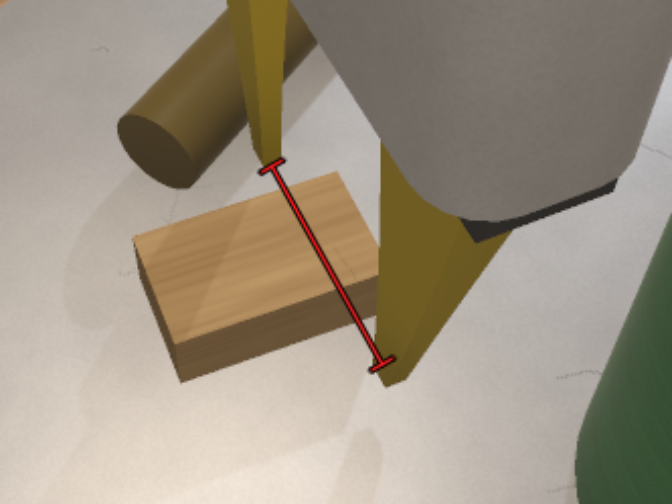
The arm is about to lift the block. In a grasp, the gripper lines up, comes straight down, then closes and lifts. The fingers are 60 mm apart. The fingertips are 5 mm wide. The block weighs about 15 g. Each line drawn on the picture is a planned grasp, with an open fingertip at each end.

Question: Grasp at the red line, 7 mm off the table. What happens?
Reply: It's held firmly, and lifts cleanly.
